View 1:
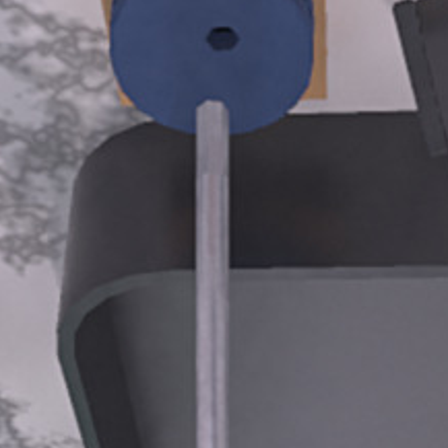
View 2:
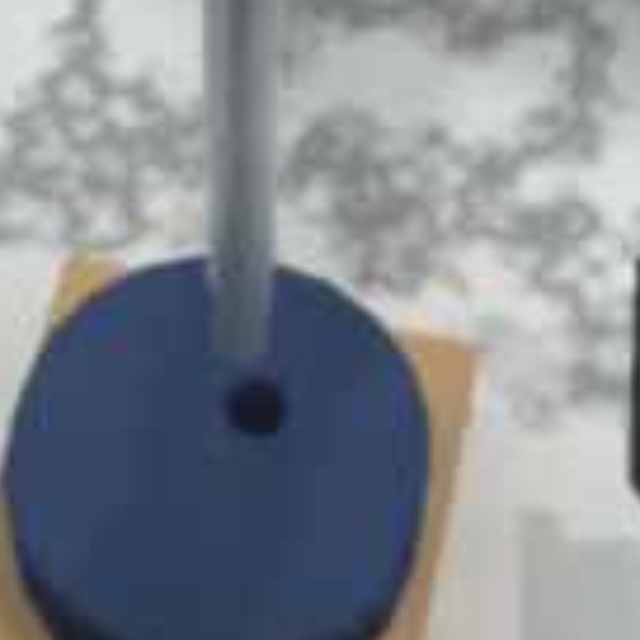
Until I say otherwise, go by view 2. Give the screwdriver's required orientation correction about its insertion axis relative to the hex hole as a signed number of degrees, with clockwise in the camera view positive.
-14°
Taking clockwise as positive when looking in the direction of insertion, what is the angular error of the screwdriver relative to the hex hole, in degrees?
14°
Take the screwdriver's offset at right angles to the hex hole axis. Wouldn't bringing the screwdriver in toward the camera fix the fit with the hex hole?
No
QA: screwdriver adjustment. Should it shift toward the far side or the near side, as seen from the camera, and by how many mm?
Far side, 1.0 mm
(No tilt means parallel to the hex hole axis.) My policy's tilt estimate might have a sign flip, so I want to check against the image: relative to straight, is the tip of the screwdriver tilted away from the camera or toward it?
The tip is tilted away from the camera.
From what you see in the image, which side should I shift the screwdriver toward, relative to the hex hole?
The right
